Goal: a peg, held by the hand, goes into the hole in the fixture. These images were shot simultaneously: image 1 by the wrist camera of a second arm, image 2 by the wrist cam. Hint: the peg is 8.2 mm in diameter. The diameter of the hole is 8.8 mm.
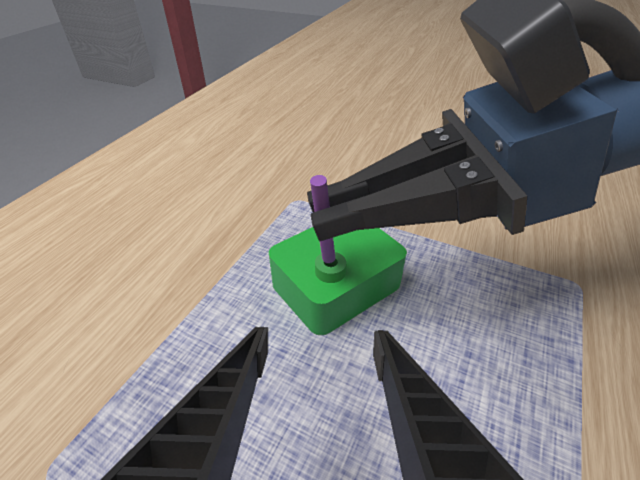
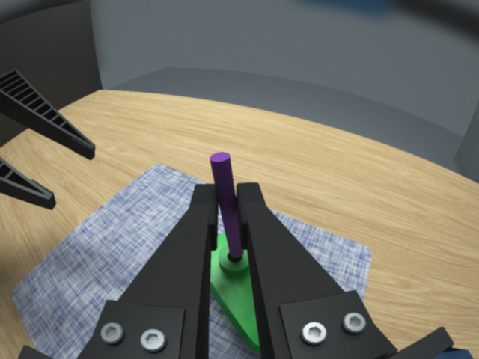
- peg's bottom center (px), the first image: (328, 257)
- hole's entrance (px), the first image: (330, 262)
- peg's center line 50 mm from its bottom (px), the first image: (320, 196)
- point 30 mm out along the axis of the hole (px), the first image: (331, 223)
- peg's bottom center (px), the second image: (236, 252)
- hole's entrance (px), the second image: (234, 256)
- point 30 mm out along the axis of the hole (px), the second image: (234, 224)
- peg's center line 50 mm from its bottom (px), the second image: (223, 178)
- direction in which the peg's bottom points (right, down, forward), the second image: [0.10, 0.83, 0.55]
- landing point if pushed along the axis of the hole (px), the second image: (236, 254)
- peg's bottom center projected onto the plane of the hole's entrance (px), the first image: (328, 260)
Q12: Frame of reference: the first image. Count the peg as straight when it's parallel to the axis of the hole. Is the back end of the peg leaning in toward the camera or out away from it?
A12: toward
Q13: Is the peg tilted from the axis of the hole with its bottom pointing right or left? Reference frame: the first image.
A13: right
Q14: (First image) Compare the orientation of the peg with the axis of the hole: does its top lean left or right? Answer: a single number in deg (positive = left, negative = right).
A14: 6
